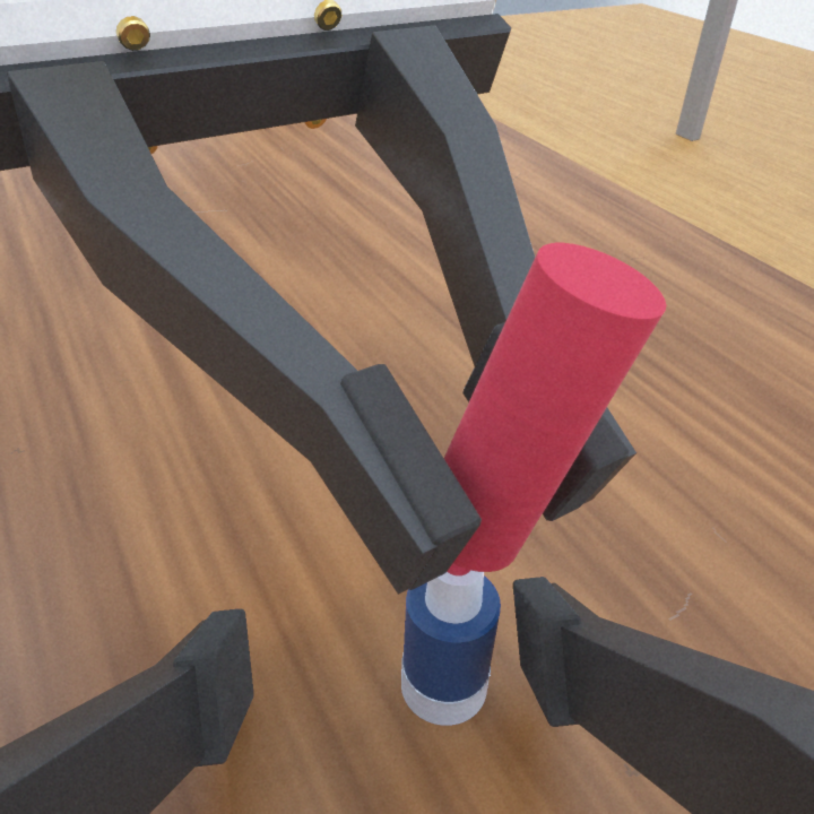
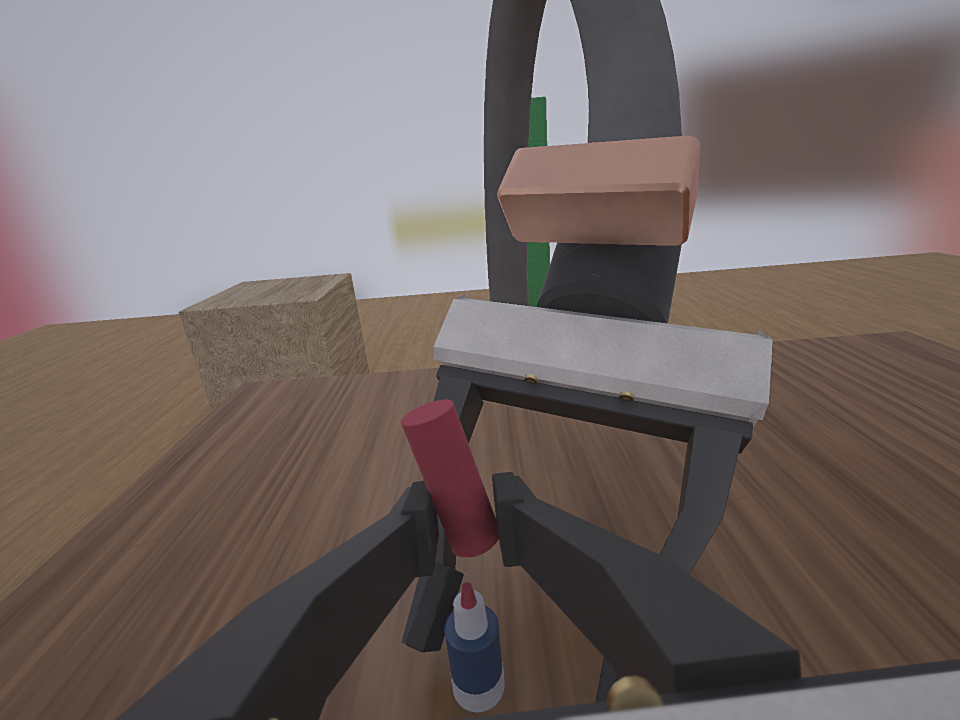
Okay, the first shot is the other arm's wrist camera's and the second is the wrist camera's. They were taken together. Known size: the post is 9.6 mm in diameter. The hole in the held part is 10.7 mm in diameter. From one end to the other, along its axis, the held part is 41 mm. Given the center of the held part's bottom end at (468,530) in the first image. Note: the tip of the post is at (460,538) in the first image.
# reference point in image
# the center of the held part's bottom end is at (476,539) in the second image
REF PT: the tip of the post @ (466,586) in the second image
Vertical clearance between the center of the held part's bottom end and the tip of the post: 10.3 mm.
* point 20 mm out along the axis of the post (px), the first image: (471,442)
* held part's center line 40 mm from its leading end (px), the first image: (597,286)
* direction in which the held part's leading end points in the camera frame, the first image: [-0.30, 0.75, 0.59]
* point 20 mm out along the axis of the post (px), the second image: (459,530)
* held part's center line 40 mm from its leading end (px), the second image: (428,415)
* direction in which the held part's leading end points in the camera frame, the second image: [0.32, 0.92, 0.24]
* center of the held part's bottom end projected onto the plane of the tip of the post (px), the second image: (479,567)
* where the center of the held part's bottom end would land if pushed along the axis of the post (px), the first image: (463,577)
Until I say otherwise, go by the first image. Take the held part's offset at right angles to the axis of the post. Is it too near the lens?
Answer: Yes
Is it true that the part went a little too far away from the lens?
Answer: No
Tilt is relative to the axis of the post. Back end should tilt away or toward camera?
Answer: toward
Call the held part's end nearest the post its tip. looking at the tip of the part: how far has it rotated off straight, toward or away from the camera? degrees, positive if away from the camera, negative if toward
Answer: -3°
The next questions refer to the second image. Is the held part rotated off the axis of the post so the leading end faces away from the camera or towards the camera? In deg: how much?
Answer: towards, 8°
